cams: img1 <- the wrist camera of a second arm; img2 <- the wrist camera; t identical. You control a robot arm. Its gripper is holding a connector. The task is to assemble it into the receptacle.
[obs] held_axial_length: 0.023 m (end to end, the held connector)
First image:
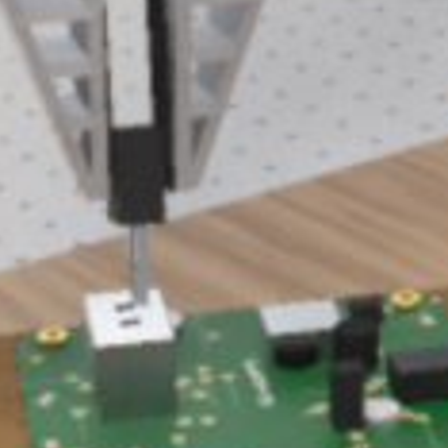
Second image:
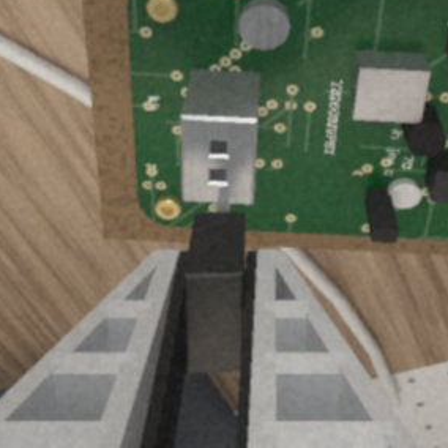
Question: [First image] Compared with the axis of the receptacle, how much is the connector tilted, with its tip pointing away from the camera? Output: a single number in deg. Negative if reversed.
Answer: -17
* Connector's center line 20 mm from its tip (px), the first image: (133, 150)
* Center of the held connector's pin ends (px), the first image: (140, 304)
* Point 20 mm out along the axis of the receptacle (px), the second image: (201, 288)
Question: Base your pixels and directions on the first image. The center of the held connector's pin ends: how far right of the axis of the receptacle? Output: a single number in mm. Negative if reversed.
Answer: 2
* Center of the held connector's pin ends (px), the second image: (224, 208)
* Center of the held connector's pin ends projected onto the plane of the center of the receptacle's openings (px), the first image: (142, 328)
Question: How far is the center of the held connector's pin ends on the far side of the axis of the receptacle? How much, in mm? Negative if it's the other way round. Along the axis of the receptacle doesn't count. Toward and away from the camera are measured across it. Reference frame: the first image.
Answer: -5
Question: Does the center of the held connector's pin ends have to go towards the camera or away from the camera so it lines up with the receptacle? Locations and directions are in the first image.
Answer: Away
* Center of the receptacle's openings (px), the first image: (127, 314)
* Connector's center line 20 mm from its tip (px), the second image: (216, 304)
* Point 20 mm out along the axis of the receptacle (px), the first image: (119, 173)
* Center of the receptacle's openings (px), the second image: (218, 163)
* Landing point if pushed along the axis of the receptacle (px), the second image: (226, 190)
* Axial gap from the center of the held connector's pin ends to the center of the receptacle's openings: 3 mm
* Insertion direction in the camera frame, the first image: [0.11, 0.86, 0.50]
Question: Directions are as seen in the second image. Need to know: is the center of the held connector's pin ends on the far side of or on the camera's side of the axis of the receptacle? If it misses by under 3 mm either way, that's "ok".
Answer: Far side
